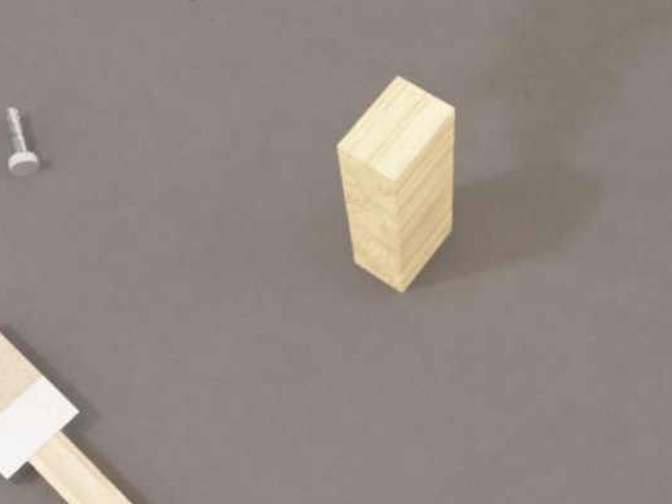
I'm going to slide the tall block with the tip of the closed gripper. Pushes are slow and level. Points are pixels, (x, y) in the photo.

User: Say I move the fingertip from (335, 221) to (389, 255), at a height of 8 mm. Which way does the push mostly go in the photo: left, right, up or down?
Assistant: right

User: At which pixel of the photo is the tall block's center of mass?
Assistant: (400, 192)

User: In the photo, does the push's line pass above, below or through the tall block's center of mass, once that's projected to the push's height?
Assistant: Below it

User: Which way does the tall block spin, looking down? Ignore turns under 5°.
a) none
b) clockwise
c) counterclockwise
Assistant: c
